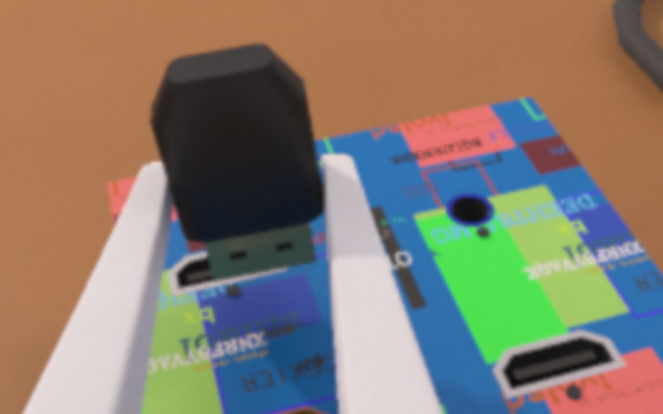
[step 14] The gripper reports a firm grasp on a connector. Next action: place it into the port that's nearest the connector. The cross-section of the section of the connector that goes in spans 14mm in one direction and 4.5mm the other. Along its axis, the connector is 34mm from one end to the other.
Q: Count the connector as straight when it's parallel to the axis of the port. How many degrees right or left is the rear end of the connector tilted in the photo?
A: 5° left.

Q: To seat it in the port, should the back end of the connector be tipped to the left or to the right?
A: right

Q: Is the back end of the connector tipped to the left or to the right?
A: left

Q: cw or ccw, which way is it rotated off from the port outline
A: cw

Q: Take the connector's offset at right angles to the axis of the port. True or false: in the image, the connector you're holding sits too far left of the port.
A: False

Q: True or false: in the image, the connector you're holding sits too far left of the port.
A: False

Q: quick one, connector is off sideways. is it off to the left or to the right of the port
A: to the right

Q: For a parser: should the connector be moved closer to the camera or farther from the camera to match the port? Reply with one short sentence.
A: It should be moved farther from the camera.

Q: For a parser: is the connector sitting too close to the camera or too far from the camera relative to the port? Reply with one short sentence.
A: It is too close to the camera.

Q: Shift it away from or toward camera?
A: Away
